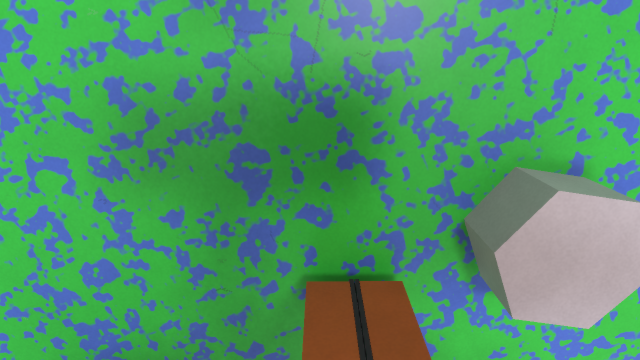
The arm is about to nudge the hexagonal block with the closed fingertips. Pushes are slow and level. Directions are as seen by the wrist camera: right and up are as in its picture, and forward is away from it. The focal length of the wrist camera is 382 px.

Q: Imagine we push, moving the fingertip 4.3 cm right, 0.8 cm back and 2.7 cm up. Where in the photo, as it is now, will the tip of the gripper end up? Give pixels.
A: [510, 211]

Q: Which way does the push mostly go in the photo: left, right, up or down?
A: right

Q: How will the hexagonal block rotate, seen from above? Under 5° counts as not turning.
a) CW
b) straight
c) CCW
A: a
